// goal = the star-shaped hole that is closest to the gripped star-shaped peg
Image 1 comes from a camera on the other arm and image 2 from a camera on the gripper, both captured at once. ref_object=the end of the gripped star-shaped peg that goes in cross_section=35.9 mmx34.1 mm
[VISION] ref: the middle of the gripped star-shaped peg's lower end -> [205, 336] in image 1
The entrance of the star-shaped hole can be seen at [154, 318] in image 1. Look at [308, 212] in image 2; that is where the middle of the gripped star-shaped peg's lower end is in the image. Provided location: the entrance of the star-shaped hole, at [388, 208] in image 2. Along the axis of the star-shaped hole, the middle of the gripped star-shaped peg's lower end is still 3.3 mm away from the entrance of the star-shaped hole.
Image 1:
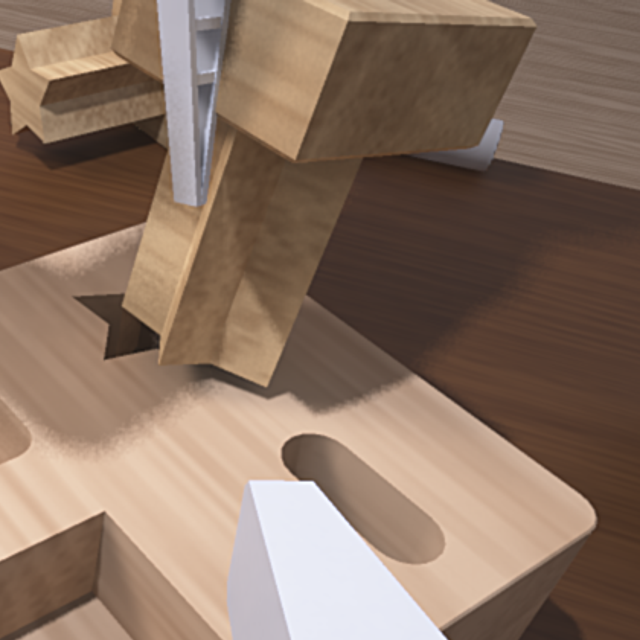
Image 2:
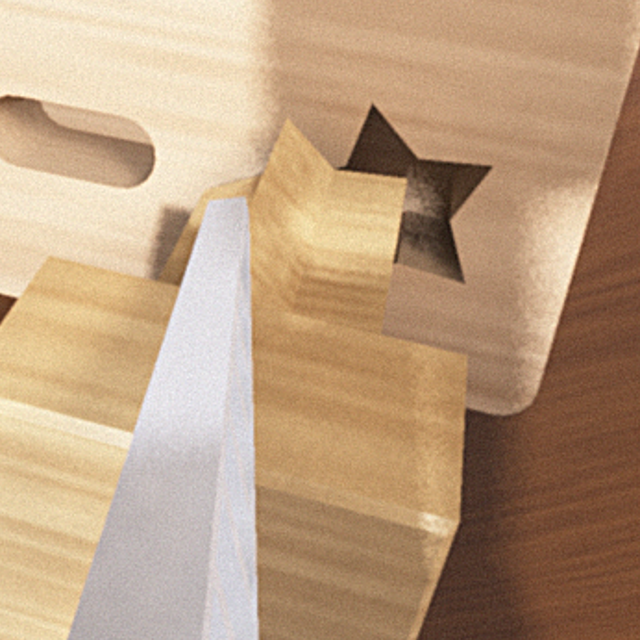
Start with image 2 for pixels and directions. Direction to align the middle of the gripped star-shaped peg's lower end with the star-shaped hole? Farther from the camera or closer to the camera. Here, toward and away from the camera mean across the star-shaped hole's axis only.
Closer
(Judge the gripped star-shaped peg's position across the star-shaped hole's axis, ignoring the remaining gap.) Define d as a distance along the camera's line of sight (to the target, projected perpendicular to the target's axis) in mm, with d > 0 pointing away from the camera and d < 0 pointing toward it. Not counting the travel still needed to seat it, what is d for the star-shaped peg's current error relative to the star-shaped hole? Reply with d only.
4
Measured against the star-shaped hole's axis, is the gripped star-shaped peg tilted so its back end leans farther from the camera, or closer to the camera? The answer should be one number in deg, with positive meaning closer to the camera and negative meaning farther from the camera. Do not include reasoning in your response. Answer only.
-10
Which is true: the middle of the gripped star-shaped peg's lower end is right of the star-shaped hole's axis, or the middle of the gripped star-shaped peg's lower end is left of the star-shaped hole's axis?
Left
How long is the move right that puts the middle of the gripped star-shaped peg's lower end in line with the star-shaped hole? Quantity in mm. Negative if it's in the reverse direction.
13
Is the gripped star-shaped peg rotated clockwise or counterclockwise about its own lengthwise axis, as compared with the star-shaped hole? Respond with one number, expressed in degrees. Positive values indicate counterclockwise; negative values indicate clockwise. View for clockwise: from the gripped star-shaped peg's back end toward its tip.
-1
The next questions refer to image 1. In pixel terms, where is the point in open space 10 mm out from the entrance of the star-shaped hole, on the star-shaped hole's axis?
[160, 281]
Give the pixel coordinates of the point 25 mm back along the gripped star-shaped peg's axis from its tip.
[244, 229]
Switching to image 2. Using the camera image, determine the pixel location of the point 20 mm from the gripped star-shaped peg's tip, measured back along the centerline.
[284, 285]
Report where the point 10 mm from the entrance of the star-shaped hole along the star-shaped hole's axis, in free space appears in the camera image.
[382, 232]
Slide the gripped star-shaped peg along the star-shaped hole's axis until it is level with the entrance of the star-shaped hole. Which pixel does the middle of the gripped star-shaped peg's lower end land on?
[311, 205]
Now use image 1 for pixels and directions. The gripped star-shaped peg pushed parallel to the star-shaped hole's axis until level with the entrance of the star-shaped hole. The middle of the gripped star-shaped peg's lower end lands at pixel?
[202, 348]
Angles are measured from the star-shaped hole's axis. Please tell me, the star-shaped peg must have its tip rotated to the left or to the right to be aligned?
To the right.
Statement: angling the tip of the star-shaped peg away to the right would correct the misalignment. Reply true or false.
true
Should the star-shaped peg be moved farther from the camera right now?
Yes
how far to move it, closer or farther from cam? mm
farther, 7 mm
